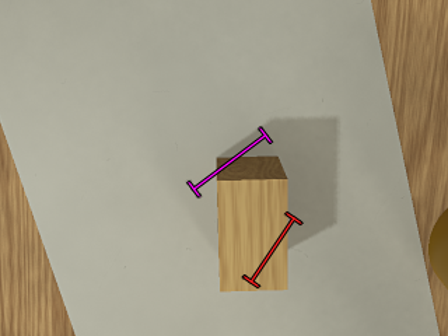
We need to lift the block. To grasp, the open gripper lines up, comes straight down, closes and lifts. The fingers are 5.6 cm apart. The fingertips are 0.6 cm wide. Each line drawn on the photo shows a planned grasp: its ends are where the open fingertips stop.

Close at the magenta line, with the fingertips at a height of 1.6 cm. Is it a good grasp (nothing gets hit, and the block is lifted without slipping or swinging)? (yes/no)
no
